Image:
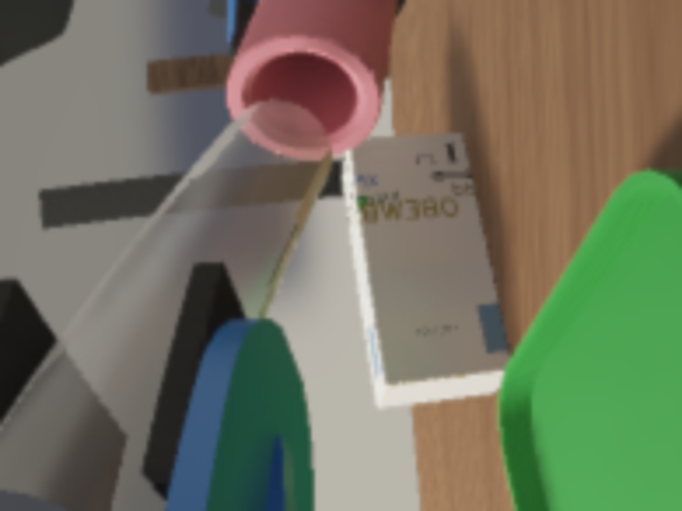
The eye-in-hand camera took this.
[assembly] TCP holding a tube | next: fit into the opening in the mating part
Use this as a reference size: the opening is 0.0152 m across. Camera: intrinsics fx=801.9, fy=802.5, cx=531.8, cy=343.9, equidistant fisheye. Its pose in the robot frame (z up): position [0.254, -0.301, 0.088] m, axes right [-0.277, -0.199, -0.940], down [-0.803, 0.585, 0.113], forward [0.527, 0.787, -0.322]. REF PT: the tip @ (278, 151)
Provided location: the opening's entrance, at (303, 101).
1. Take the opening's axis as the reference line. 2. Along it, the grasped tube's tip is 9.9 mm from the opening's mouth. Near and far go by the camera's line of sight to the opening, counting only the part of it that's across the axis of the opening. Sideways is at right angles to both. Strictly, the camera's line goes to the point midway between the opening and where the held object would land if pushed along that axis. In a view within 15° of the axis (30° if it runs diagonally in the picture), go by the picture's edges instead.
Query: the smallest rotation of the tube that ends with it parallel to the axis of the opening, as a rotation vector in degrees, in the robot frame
[-5, -4, -19]
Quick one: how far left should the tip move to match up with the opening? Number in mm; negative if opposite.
-1
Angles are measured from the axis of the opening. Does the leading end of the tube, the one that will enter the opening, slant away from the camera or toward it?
away
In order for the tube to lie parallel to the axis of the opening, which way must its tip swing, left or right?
left
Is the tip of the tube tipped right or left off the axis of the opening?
right
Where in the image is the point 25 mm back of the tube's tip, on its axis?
(225, 235)
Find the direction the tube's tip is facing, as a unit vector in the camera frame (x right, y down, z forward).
[-0.06, -0.55, 0.83]
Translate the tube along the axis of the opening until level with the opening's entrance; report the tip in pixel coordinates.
(291, 105)
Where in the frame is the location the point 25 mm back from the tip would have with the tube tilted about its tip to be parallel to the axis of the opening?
(243, 300)
